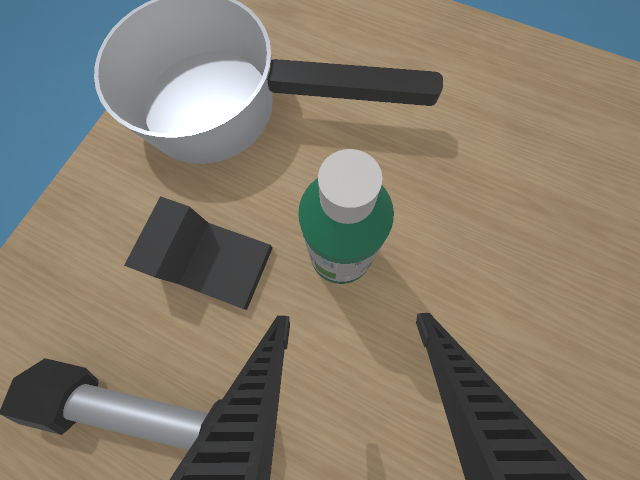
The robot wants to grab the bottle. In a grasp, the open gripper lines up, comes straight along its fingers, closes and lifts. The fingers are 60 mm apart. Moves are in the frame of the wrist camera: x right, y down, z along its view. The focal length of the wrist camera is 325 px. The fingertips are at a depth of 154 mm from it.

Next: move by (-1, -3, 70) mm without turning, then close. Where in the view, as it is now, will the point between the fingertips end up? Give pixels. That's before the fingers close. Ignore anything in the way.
(341, 290)

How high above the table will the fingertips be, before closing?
50 mm

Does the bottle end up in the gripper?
No

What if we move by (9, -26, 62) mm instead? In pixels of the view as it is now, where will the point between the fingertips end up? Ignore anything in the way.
(356, 257)

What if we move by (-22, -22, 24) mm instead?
(309, 268)
